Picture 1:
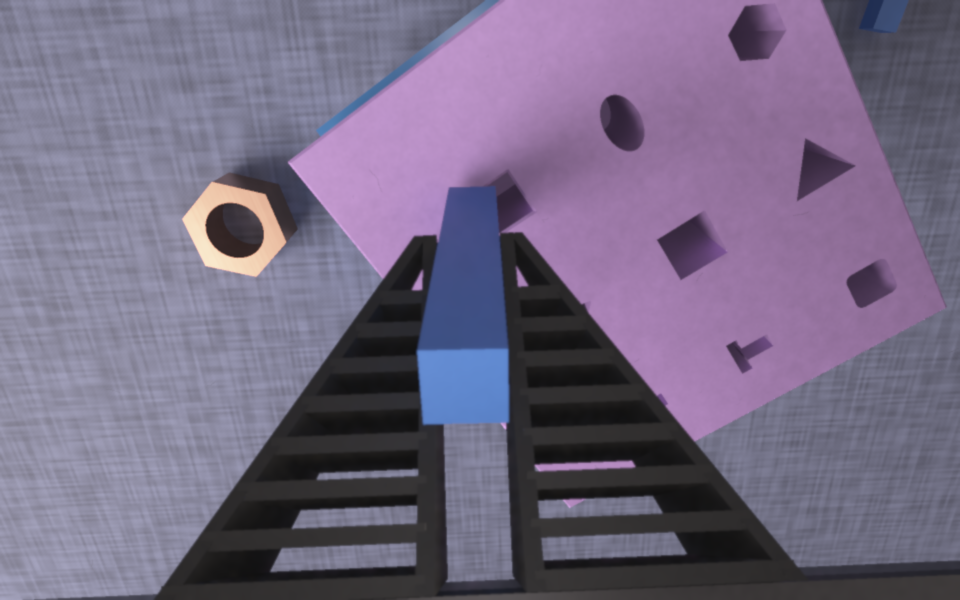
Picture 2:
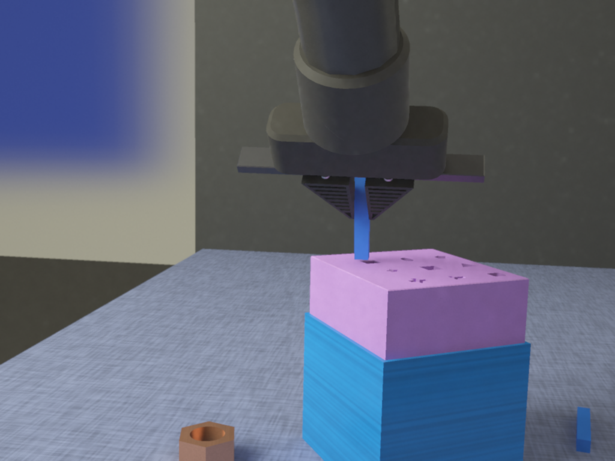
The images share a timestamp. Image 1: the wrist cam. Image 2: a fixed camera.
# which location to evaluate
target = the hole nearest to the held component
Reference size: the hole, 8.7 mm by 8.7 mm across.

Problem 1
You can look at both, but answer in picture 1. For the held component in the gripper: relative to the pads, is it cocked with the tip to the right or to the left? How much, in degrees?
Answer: right, 2 deg

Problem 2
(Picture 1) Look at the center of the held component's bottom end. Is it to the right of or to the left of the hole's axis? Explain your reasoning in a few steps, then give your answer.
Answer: Tip at (472, 209), hole at (500, 205)
Gap along the axis ≈ 2.0 mm
Pushed straight in, it lands at (472, 206)
Its miss has a component of 28.0 px to the left
Scale that way ≈ 5.47 px/mm
Offset = 28.0 / 5.47 = 5.1 mm
=> left

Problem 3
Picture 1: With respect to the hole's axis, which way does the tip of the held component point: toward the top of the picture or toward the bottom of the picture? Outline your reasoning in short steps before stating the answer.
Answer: Tip at (472, 209)
50 mm back along its center line: (466, 350)
If it were straight, that would be at (477, 334)
The difference has a component of 15.7 px toward the bottom of the picture
At about 8.55 px/mm, that's 15.7 / 8.55 = 1.8 mm
Its back end leans asin(1.8 / 50) = 2° that way, so its tip points toward the top of the picture
=> up

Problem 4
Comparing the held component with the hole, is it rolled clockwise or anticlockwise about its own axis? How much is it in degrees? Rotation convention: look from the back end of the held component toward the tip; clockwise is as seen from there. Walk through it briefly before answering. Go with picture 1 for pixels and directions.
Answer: Across its tip, its midline runs from (449, 209) to (495, 208)
Matched to the hole, that would run from (454, 221) to (491, 196)
So it's rolled about 33° clockwise
=> clockwise, 33 deg
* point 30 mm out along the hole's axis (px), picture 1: (512, 261)
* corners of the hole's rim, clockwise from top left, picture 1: (467, 199), (507, 172), (533, 211), (494, 237)
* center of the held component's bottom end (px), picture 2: (361, 258)
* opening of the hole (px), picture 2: (370, 261)
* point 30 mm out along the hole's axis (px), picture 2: (371, 212)
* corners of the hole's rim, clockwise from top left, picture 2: (360, 260), (373, 260), (380, 262), (367, 263)
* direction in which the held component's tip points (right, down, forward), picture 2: [0.01, 0.98, 0.18]
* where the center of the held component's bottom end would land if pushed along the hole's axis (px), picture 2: (361, 261)

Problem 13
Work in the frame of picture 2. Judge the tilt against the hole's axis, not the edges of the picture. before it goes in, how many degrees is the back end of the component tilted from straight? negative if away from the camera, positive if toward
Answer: +2°

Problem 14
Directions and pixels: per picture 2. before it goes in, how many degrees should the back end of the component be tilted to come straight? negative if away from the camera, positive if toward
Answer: -2°
